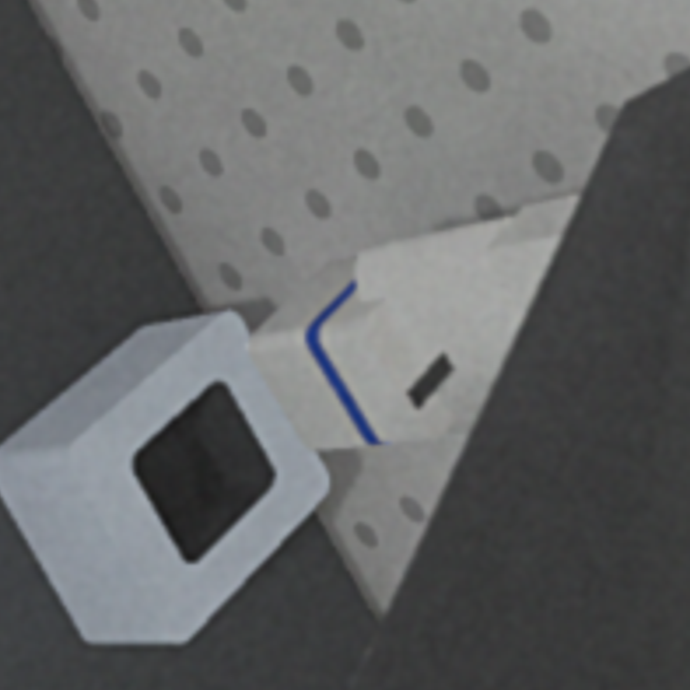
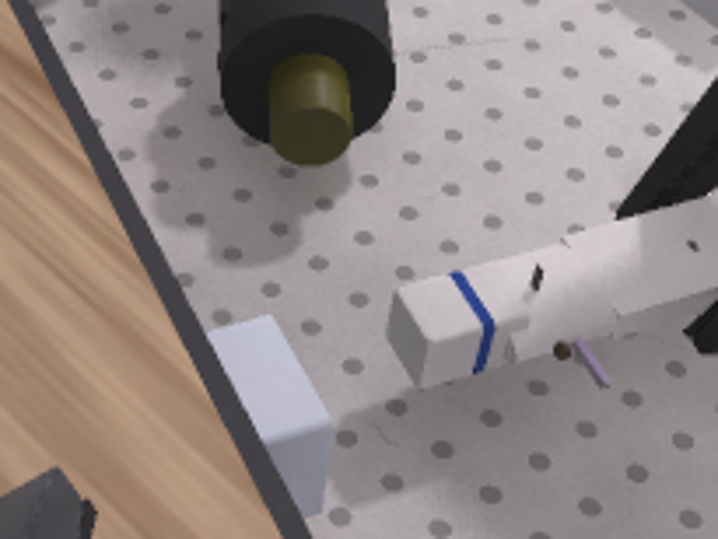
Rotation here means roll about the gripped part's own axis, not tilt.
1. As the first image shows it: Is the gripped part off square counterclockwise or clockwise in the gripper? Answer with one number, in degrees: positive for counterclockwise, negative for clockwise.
-8
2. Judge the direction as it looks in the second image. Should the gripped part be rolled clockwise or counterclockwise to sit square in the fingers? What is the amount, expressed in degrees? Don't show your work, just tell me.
Clockwise, 8°
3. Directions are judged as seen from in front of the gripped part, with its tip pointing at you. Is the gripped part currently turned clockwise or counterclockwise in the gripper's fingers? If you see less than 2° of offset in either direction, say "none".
Counterclockwise
